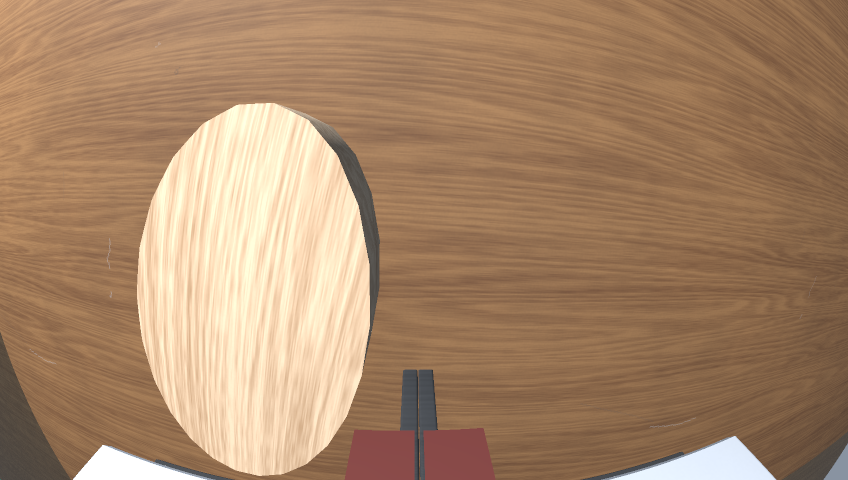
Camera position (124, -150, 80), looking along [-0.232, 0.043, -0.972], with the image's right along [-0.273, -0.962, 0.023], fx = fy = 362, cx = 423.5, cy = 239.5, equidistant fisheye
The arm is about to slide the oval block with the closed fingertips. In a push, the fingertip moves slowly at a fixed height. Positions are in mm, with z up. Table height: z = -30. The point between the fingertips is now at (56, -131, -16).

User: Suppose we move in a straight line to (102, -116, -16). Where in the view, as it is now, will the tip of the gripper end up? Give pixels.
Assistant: (320, 262)

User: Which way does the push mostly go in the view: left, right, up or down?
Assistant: up

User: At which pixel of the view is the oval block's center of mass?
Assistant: (252, 317)

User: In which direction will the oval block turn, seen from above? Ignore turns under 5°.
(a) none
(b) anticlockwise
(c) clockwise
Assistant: b
